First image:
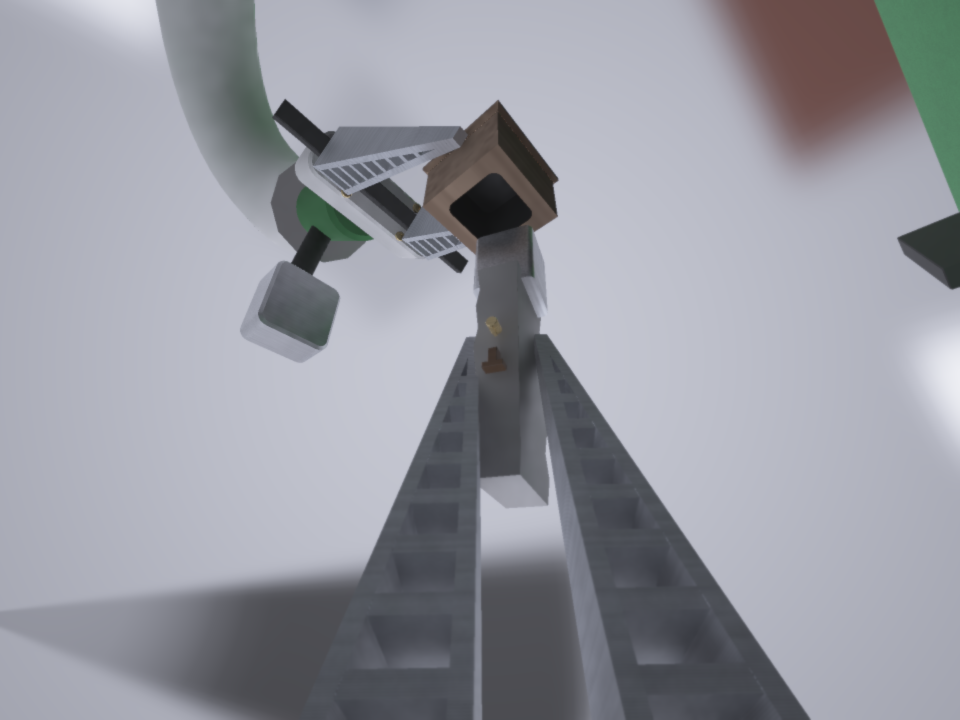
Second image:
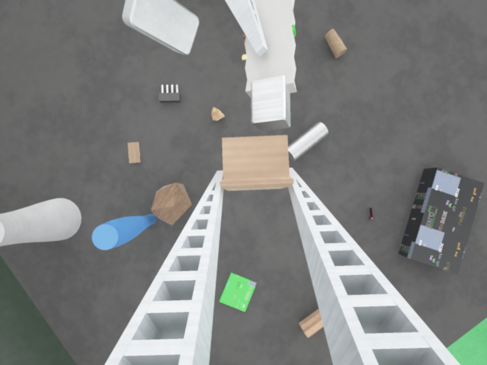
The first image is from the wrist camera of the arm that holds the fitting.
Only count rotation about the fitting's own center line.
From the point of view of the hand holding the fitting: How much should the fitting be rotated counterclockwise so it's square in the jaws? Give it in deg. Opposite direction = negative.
-19
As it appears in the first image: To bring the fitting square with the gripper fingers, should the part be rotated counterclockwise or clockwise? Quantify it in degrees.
clockwise, 19°
